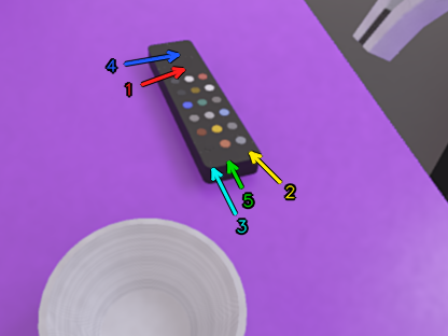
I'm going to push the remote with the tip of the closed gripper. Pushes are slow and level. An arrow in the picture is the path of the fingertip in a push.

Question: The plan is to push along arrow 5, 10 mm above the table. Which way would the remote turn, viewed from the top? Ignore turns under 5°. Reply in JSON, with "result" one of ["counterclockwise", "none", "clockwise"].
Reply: {"result": "none"}
